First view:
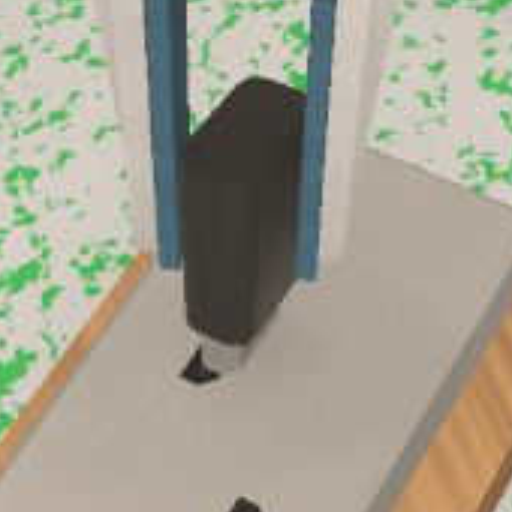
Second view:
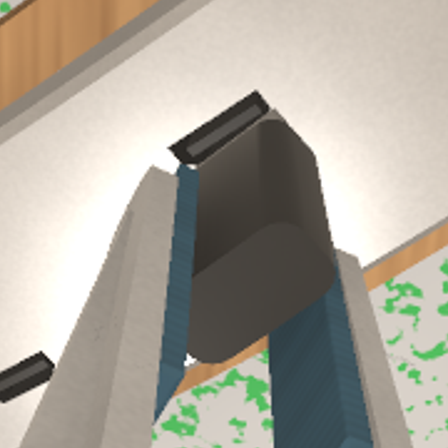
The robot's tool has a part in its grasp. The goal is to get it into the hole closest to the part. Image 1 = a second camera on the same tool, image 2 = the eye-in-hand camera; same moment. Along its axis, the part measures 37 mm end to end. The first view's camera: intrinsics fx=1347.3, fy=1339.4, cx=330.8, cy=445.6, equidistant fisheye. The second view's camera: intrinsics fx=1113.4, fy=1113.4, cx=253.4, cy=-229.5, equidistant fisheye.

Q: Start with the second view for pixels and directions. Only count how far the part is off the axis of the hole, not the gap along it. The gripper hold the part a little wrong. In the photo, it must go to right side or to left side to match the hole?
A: Left side
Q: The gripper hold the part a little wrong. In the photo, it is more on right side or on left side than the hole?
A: Right side
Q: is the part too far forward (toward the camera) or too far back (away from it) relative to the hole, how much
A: too far back, 0.9 mm
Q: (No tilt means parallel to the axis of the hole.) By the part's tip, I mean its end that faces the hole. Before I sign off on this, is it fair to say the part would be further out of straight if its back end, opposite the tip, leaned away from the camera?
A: No
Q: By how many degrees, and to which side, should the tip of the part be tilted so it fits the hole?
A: 6° to the right
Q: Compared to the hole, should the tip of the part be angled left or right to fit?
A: Right.
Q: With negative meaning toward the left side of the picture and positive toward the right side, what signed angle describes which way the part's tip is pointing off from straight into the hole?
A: -6°
